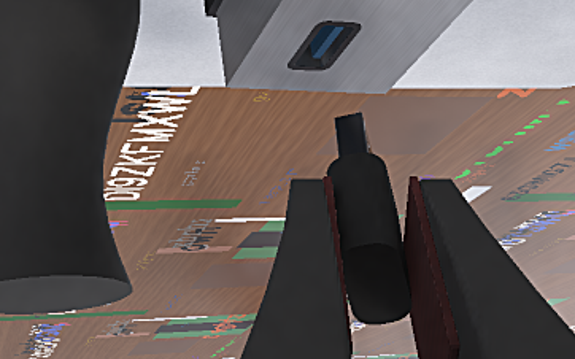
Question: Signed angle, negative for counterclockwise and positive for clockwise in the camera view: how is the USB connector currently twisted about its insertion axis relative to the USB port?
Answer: -32°

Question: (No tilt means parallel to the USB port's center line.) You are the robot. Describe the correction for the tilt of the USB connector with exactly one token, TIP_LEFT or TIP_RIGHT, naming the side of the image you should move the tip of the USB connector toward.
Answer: TIP_LEFT

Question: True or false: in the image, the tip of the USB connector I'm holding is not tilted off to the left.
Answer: True

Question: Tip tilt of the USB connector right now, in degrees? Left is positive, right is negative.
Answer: -2°

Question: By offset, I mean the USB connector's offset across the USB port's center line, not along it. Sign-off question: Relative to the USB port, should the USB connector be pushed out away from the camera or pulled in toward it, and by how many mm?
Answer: In toward the camera, 12.6 mm

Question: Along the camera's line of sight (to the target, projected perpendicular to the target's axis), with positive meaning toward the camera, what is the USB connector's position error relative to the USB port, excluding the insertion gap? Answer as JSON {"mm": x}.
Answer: {"mm": -12.6}

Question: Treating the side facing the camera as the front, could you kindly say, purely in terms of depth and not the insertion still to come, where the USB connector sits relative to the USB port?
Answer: Behind it

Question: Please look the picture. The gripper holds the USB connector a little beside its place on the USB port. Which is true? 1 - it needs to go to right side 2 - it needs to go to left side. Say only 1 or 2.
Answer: 2

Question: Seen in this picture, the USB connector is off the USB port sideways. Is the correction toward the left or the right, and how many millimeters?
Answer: Toward the left, 2.2 mm

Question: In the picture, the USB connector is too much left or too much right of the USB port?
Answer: Too much right

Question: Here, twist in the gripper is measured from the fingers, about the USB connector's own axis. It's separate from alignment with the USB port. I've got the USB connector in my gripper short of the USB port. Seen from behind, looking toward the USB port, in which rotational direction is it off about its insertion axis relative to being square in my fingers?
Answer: Counter-clockwise

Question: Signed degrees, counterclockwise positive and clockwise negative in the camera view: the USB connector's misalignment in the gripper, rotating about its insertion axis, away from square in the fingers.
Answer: 15°

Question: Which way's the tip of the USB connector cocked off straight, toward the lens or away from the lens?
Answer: Away

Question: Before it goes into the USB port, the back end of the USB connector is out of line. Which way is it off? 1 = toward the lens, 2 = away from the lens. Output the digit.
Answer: 1

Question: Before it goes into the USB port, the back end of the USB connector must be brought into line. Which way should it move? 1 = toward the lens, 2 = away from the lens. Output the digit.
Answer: 2
